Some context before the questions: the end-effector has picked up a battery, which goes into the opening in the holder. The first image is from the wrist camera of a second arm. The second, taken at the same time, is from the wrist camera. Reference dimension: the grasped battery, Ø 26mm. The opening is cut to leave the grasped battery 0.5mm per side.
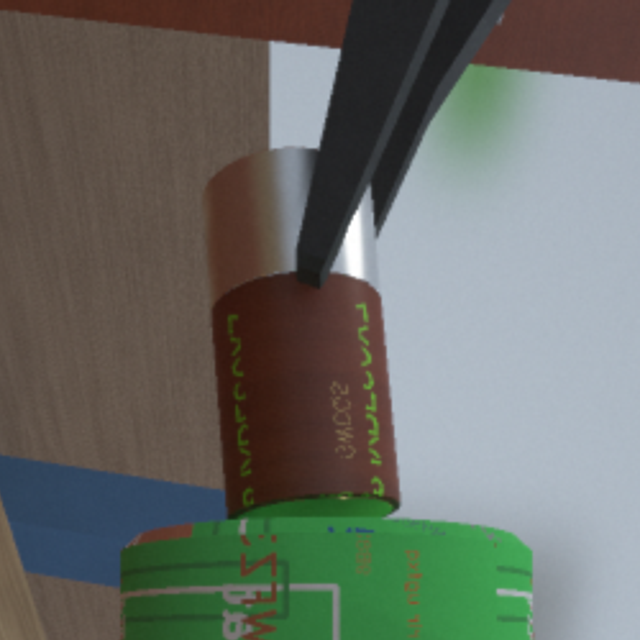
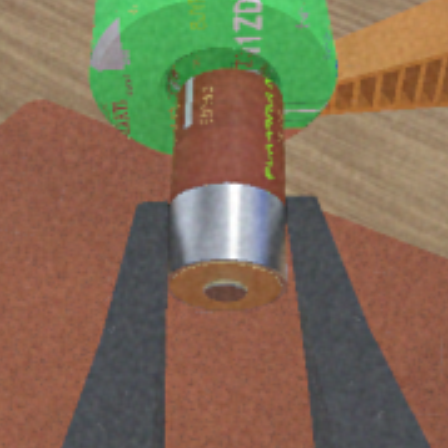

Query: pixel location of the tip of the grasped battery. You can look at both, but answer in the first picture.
(314, 516)

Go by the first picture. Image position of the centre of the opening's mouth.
(314, 541)

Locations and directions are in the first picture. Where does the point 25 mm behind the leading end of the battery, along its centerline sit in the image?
(300, 353)

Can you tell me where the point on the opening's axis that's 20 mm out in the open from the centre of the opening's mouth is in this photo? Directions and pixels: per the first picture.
(314, 410)

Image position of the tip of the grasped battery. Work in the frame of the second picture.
(229, 101)

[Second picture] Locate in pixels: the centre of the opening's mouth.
(220, 91)

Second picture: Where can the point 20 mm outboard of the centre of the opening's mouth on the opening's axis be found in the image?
(223, 153)

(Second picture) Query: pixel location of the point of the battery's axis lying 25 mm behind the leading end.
(228, 188)

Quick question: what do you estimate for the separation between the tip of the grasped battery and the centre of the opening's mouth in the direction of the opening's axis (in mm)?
3.6

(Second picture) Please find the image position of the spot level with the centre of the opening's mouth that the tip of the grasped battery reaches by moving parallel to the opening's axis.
(229, 90)

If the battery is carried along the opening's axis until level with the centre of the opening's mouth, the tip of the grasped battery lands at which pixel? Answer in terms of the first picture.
(314, 540)

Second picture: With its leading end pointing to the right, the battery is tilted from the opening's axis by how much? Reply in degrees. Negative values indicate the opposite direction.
3.6

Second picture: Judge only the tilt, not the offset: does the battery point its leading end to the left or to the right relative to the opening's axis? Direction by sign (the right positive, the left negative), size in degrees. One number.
3.6

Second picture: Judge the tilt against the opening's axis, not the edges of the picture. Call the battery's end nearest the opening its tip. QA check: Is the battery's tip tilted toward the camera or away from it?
The tip is tilted 4.9° toward the camera.

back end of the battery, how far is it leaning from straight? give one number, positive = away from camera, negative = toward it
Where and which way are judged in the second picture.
+4.9°
